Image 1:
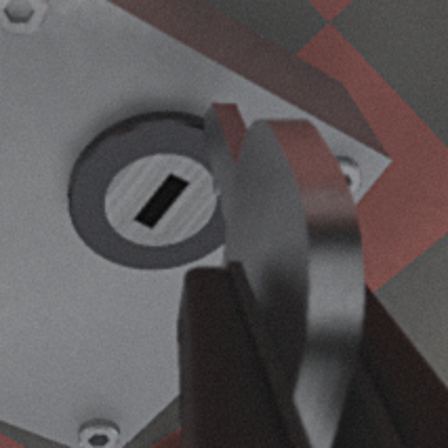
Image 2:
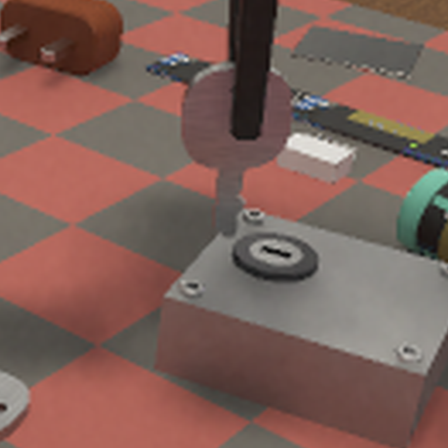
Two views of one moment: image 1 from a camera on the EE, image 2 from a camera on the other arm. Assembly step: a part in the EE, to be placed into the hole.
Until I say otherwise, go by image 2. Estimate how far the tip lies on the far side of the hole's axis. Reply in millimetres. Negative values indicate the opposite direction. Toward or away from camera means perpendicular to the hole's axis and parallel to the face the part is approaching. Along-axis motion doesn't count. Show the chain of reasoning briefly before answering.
Image 2: tip at (228, 235), hole at (276, 252)
Image 1: tip at (215, 123), hole at (161, 201)
Let g be the gap along the axis, d the offset away from image 2's camera, and s the offset to the right in image 2
s ≈ -13.2 mm
In image 2 it looks 2.5 mm out along the axis: 0.88 g + 0.47 d + 0.01 s = 2.5
In image 1 it looks 7.9 mm across the axis (right is positive): 0.88 d - 0.47 s = 7.9
Solving: g = 2.0 mm, d = 1.9 mm
=> 1.9

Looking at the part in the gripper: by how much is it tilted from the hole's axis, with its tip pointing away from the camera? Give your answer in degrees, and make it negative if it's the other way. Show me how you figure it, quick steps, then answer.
If it were straight, the part would be seen about 63° from end-on
It's seen about 60° from end-on
Its rear end leans 63 - 60 = 3° closer to the camera, so its tip points farther from the camera
=> 3

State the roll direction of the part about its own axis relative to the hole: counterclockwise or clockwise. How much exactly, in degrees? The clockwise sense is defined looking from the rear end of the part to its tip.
counterclockwise, 29°

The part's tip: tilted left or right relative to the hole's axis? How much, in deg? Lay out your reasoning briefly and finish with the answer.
Tip at (228, 235)
20 mm back along its center line: (232, 167)
If it were straight, that would be at (238, 167)
The difference has a component of 5.6 px left
At about 3.89 px/mm, that's 5.6 / 3.89 = 1.4 mm
Its rear end leans asin(1.4 / 20) = 4° that way, so its tip points right
=> right, 4°
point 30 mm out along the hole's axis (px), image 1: (192, 375)
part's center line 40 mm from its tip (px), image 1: (292, 342)
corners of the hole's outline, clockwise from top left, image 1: (170, 172), (190, 182), (152, 229), (132, 219)
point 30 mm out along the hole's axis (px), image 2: (294, 148)
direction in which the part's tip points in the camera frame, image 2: [0.03, 0.83, 0.56]
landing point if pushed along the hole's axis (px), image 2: (227, 241)
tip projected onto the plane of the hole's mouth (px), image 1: (213, 114)

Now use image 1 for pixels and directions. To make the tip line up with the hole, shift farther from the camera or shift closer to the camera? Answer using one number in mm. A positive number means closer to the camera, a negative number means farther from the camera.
-10.2

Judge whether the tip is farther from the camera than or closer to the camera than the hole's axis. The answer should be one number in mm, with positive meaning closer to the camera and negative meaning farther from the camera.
10.2
